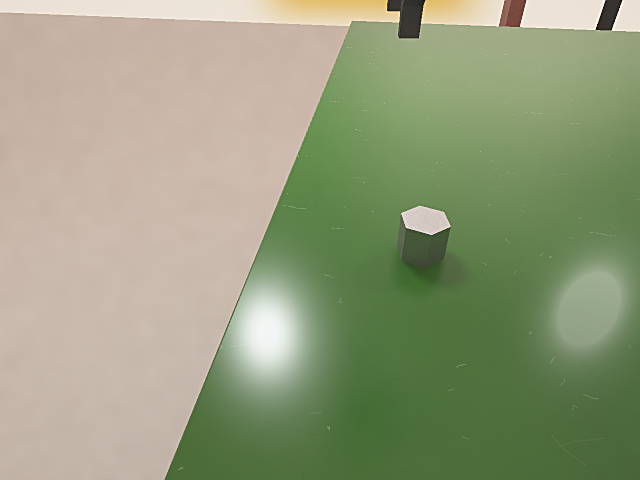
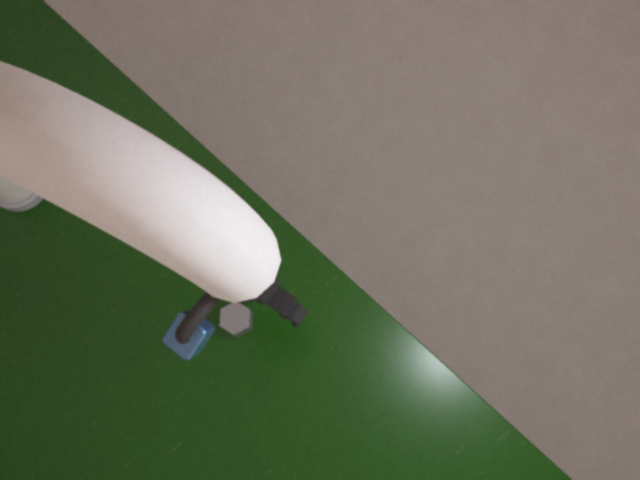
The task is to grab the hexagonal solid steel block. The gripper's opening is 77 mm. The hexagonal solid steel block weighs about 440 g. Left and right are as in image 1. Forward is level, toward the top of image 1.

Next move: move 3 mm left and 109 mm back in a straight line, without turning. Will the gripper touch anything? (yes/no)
no
